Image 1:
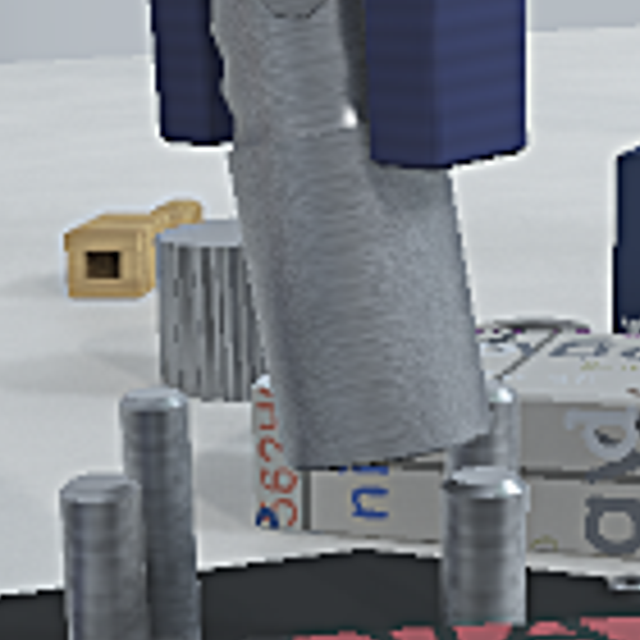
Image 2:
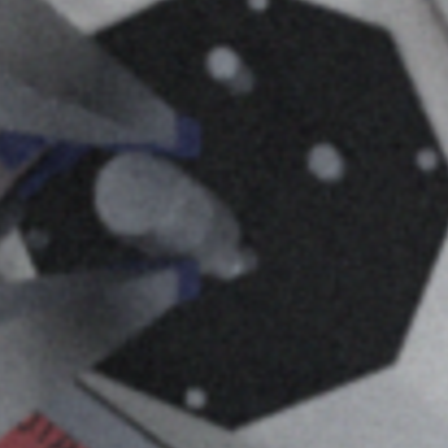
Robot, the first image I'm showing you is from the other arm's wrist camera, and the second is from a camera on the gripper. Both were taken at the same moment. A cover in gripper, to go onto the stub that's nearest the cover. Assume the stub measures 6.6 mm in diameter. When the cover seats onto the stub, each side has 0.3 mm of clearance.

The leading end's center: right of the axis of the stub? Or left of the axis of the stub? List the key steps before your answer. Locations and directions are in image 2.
Leading end at (201, 236), stub at (224, 263)
Gap along the axis ≈ 2.2 mm
Pushed straight on, it lands at (203, 236)
Its miss has a component of 21.1 px left
Scale that way ≈ 4.62 px/mm
Offset = 21.1 / 4.62 = 4.6 mm
Answer: Left

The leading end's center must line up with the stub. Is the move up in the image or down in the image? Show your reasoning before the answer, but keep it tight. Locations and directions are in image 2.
Leading end at (201, 236), stub at (224, 263)
Gap along the axis ≈ 2.2 mm
Pushed straight on, it lands at (203, 236)
Its miss has a component of 27.0 px up in the image
Scale that way ≈ 4.7 px/mm
Offset = 27.0 / 4.7 = 5.7 mm
Answer: Down

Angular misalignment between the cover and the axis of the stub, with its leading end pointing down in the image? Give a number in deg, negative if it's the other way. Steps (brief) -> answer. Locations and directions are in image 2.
Leading end at (201, 236)
30 mm back along its center line: (160, 209)
If it were straight, that would be at (167, 238)
The difference has a component of 29.4 px up in the image
At about 5.57 px/mm, that's 29.4 / 5.57 = 5.3 mm
Its tail end leans asin(5.3 / 30) = 10° that way, so its leading end points down in the image
Answer: +10

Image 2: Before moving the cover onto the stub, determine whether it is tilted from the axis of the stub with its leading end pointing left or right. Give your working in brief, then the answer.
Leading end at (201, 236)
30 mm back along its center line: (160, 209)
If it were straight, that would be at (167, 238)
The difference has a component of 7.9 px left
At about 5.43 px/mm, that's 7.9 / 5.43 = 1.5 mm
Its tail end leans asin(1.5 / 30) = 3° that way, so its leading end points right
Answer: Right
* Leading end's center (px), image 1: (387, 446)
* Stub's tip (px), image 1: (483, 475)
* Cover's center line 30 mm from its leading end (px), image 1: (318, 56)
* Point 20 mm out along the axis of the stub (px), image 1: (482, 214)
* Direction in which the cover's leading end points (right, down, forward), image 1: [0.20, 0.96, 0.20]
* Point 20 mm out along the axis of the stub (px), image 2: (206, 267)
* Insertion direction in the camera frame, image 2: [0.14, 0.01, 0.99]
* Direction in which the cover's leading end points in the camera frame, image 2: [0.19, 0.18, 0.97]
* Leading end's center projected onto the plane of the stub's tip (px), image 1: (388, 473)

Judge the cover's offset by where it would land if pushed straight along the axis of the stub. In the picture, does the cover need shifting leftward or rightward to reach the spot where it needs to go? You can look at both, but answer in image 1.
It needs shifting rightward.
